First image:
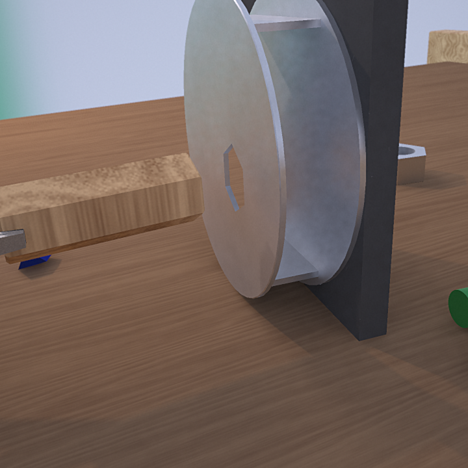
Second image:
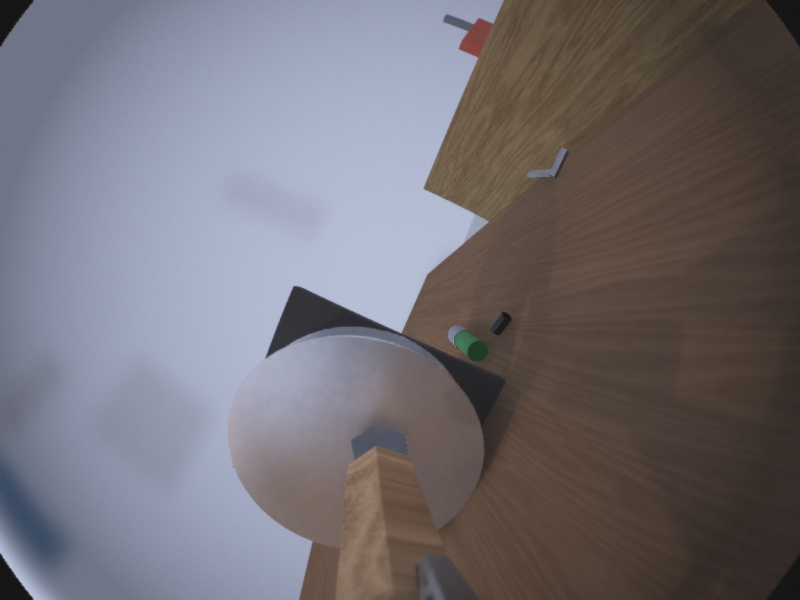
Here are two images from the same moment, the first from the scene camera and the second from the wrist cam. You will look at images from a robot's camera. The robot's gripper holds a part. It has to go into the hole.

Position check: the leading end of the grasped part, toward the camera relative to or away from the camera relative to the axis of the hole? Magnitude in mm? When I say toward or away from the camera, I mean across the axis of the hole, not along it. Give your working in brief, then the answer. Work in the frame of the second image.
The second image: tip at (381, 474), hole at (380, 451)
The first image: tip at (192, 187), hole at (233, 178)
Let g be the gap along the axis, d the offset away from the second image's camera, and s the offset to the right in the second image
s ≈ 0.9 mm
In the second image it looks 11.2 mm out along the axis: 0.52 g + 0.85 d = 11.2
In the first image it looks 18.8 mm out along the axis: 0.96 g + 0.28 d - 0.02 s = 18.8
Solving: g = 19.2 mm, d = 1.4 mm
Answer: away, 1.4 mm

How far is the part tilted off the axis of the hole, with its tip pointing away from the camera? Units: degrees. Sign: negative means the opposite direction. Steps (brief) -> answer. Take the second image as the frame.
Tip at (381, 474)
50 mm back along its center line: (391, 546)
If it were straight, that would be at (381, 558)
The difference has a component of 11.2 px toward the camera
At about 1.8 px/mm, that's 11.2 / 1.8 = 6.2 mm
Its back end leans asin(6.2 / 50) = 7° that way, so its tip points away from the camera
Answer: 7

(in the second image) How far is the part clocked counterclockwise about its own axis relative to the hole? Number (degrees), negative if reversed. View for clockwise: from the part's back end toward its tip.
2

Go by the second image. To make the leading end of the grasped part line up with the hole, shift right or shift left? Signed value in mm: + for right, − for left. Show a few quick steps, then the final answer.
Tip at (381, 474), hole at (380, 451)
Gap along the axis ≈ 19.2 mm
Pushed straight in, it lands at (381, 453)
Its miss has a component of 1.8 px right
Scale that way ≈ 1.97 px/mm
Offset = 1.8 / 1.97 = 0.9 mm
Answer: -0.9

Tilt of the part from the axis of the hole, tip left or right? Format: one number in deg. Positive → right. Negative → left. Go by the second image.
-3

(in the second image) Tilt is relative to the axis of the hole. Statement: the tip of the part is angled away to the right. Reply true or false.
false
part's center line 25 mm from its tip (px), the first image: (138, 198)
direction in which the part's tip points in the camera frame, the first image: [0.90, -0.22, 0.38]
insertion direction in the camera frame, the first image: [0.95, -0.17, 0.27]
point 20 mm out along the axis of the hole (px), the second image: (379, 473)
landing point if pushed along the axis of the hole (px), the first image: (233, 180)

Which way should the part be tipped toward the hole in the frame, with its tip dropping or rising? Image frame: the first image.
dropping

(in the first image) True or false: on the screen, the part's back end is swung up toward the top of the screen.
False
